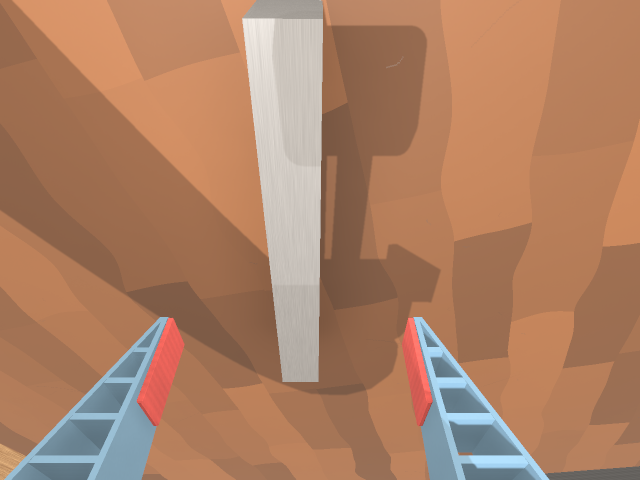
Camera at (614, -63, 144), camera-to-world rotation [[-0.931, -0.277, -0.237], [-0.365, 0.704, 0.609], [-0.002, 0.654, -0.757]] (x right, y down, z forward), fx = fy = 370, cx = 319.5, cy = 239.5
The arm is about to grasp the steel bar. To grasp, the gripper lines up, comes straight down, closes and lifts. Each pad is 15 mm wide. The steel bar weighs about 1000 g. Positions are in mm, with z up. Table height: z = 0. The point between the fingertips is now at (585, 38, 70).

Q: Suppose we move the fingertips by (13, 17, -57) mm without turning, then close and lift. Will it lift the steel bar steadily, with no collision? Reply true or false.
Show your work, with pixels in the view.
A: Open fingertips: (182, 244) and (342, 243)
Their height above the table: 12 mm
Way in: clear.
The fingers overlap it by 18 mm from their tips.
Width at the pads: 21 mm
Once gripped, the pads press on it head-on.
Weight: about 1000 g
Center of mass: (296, 247), 1 mm horizontally from the middle of where it's gripped
The pads can hold that.
Answer: true
